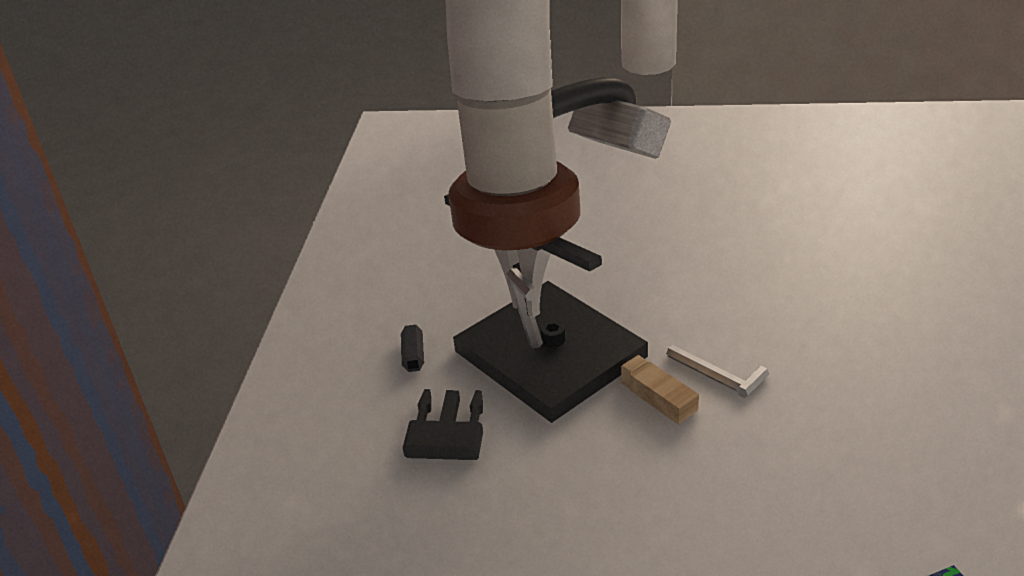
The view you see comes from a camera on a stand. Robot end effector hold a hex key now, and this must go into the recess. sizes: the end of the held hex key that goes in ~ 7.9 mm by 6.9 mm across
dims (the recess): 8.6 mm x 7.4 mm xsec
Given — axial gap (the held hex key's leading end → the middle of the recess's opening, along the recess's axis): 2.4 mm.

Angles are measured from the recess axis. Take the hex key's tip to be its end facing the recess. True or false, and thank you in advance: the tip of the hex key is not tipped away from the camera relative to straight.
False
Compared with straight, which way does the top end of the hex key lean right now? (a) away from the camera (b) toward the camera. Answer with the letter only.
b
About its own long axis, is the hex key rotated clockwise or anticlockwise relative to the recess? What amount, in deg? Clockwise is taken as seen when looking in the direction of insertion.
Hard to tell from this view: probably between 26° clockwise and 2° anticlockwise. I'd look again from closer, or from another side.
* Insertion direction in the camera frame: [0.07, 0.79, 0.61]
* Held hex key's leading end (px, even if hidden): (536, 344)
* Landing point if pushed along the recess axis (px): (536, 347)
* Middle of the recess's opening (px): (552, 327)
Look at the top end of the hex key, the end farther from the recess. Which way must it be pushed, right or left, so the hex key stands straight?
Right
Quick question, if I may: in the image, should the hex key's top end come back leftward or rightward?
It should come back 9° rightward.
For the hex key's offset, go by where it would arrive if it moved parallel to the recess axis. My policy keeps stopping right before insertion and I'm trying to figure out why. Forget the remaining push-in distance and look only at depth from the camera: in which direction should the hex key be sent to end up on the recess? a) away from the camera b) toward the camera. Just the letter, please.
a
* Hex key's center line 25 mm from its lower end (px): (526, 314)
